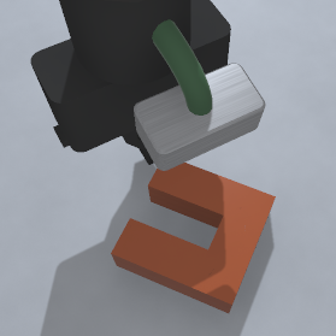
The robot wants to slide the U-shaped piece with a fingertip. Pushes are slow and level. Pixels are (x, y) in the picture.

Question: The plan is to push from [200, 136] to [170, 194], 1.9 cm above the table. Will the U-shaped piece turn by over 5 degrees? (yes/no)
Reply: yes

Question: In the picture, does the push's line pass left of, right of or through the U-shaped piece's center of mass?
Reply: Left of it

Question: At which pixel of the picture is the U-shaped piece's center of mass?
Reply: [200, 233]

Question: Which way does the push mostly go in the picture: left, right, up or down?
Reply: down
